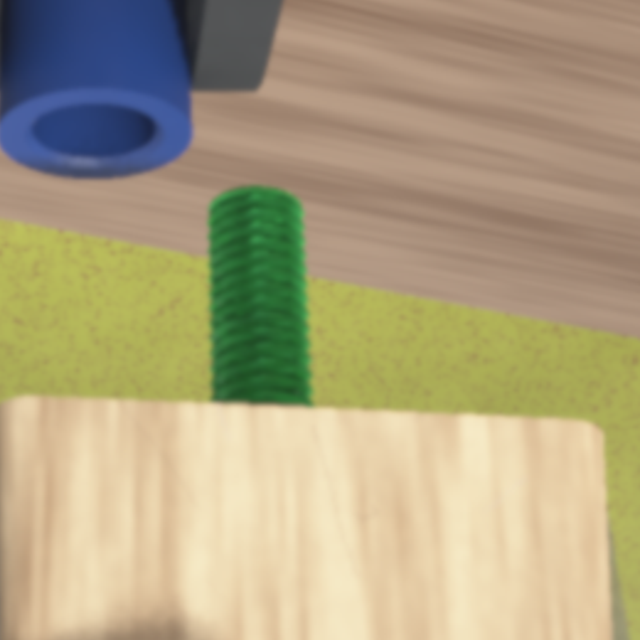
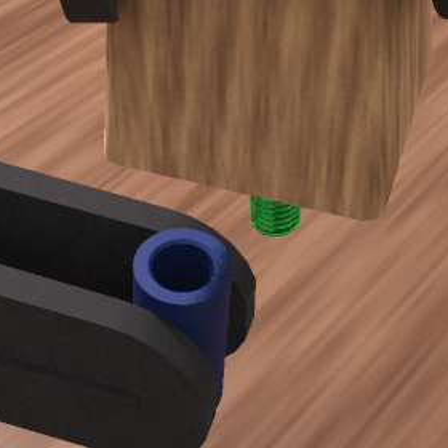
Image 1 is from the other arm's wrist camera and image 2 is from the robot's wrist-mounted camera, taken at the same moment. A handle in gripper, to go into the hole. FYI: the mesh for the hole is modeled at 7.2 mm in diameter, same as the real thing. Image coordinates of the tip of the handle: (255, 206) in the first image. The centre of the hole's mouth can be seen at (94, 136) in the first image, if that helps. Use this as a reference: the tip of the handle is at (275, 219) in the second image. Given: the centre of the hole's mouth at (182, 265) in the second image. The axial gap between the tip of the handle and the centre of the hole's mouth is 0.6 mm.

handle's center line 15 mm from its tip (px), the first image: (263, 440)
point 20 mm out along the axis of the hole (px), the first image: (98, 479)
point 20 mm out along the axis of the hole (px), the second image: (188, 134)
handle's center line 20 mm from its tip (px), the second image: (276, 91)
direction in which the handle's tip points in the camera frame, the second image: [0.02, 0.81, 0.59]
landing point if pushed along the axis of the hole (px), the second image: (274, 223)
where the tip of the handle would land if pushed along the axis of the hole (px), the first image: (254, 197)
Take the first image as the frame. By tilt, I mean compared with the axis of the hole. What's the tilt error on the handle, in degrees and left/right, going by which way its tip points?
2° right
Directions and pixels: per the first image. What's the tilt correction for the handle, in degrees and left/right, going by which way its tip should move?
2° left
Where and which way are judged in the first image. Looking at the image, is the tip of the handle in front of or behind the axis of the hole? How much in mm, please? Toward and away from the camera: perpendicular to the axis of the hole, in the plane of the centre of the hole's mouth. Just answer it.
8.8 mm behind
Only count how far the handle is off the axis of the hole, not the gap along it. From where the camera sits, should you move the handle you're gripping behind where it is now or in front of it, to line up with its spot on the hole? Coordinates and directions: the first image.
In front
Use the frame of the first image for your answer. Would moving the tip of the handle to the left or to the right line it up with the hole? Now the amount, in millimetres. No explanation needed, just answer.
9.3 mm left
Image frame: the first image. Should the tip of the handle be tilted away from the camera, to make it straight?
No
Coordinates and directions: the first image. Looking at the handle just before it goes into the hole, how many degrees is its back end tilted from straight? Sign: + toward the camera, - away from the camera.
+4°
